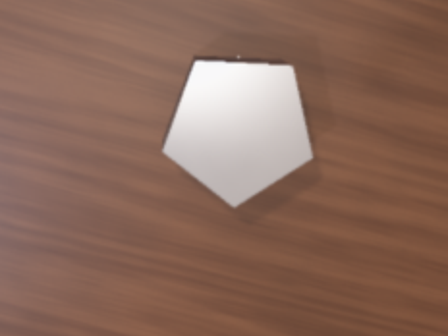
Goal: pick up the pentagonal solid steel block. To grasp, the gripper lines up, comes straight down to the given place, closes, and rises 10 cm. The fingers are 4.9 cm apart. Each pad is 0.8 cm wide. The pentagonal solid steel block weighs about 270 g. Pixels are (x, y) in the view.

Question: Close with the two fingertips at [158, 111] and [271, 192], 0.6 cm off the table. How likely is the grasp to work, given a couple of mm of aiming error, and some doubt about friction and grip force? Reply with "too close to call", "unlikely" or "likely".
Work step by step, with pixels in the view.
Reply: Way in: clear.
The fingers overlap it by 1.6 cm from their tips.
Width at the pads: 3.7 cm
Once gripped, the pads press on it about 20° from head-on.
Weight: about 270 g
Center of mass: [236, 124], 1.2 cm horizontally from the middle of where it's gripped
The pads can hold that.
Answer: likely
